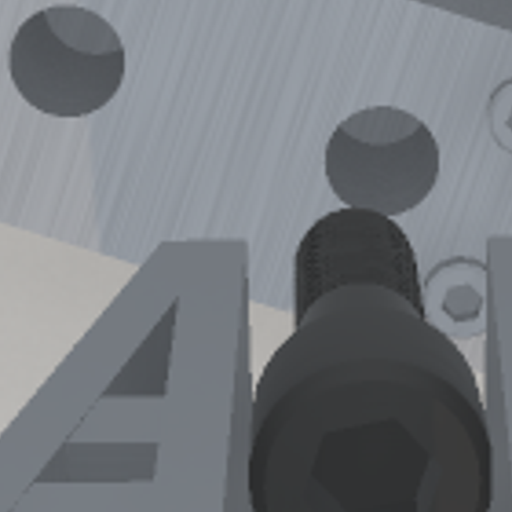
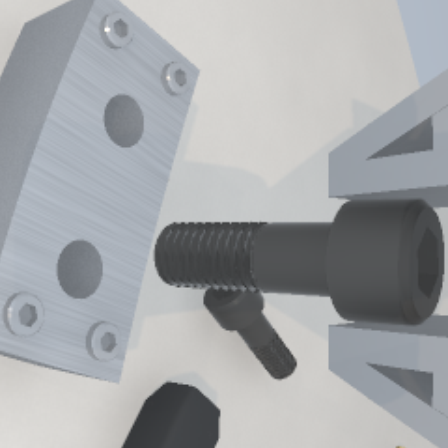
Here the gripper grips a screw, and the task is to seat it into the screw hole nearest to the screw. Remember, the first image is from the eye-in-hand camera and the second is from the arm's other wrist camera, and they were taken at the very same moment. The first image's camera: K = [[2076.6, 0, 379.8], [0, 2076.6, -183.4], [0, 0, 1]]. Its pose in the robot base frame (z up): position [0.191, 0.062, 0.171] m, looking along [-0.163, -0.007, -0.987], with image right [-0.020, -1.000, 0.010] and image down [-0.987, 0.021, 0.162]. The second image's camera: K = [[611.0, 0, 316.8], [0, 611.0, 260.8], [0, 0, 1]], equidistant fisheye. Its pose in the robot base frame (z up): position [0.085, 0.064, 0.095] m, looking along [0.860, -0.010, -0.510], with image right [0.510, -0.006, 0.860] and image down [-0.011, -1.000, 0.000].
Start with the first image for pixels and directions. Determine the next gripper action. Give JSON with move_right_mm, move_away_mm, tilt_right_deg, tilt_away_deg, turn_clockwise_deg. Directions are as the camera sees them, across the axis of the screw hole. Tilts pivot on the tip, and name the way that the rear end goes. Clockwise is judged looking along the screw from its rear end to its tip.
{"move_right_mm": 2.0, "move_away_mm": -0.2, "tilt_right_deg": -2, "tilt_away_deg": 2, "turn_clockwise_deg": 0}
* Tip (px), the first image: x=354, y=263
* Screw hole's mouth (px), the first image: x=382, y=161
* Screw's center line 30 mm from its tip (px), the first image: x=370, y=463
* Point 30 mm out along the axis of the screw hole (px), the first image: x=387, y=324
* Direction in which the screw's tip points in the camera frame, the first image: [-0.04, -0.13, 0.99]
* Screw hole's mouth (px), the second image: x=80, y=269
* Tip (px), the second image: x=174, y=254
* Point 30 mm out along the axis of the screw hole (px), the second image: x=242, y=271
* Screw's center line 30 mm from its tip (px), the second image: x=406, y=262
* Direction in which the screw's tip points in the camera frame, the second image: [-0.88, -0.03, 0.48]
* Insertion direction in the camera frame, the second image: [-0.86, 0.00, 0.51]
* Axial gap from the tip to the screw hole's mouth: 19.5 mm
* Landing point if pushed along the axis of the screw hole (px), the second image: x=79, y=255
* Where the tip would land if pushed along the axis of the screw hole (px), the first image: x=355, y=165
